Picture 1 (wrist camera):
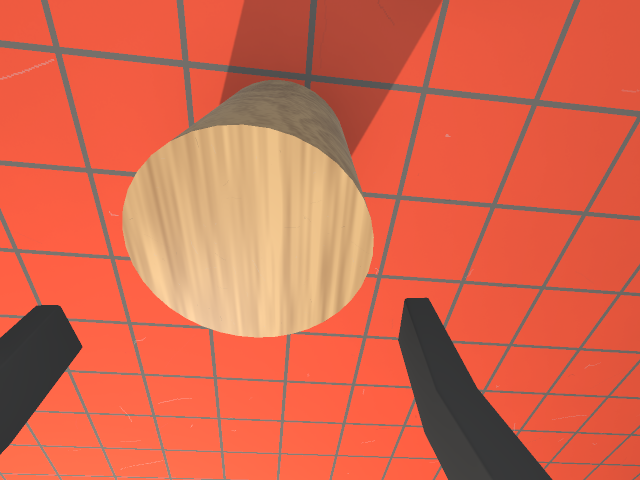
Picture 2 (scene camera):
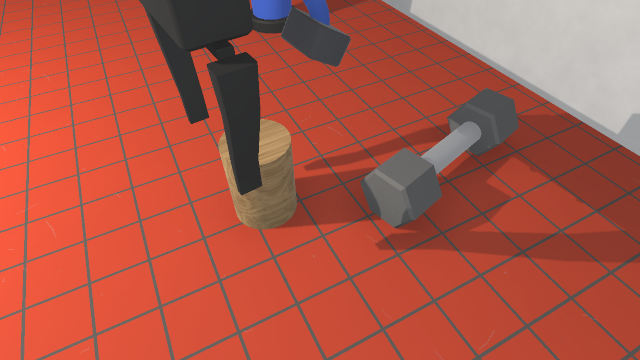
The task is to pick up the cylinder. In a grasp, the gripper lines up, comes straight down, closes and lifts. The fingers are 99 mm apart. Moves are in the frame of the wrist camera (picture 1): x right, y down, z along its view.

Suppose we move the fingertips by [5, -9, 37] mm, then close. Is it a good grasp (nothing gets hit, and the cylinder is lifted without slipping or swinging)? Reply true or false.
false

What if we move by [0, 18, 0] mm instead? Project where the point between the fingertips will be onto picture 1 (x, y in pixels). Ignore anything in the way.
[237, 384]

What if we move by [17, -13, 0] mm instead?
[295, 282]

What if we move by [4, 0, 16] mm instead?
[259, 312]
